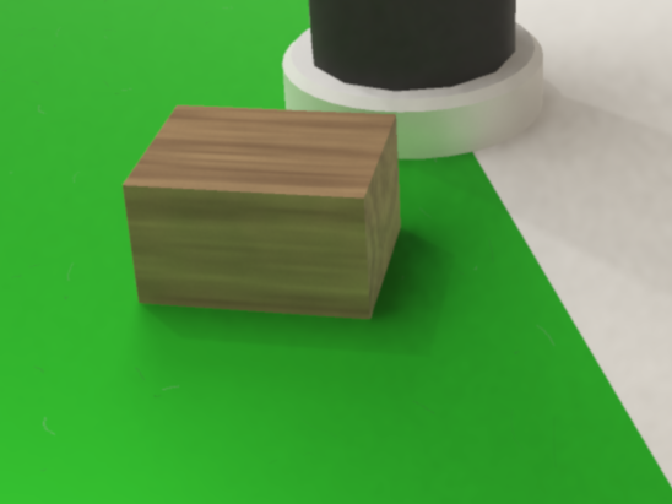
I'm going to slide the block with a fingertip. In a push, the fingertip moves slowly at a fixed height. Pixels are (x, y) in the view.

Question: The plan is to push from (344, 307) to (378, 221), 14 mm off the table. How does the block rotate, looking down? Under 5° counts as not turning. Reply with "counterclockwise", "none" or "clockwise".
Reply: counterclockwise
